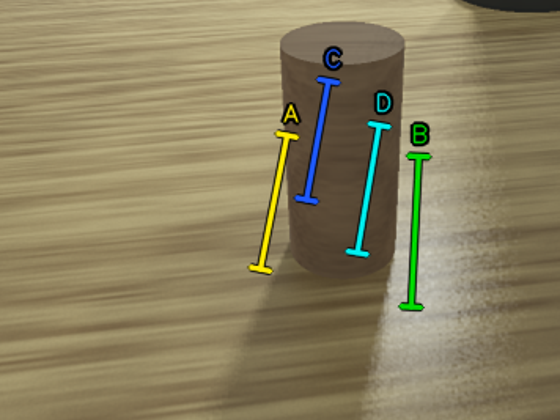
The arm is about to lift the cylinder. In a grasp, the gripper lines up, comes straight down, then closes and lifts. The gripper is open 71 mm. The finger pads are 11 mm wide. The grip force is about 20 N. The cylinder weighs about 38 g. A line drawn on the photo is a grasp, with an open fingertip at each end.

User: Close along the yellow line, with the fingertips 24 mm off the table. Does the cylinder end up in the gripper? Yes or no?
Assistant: No
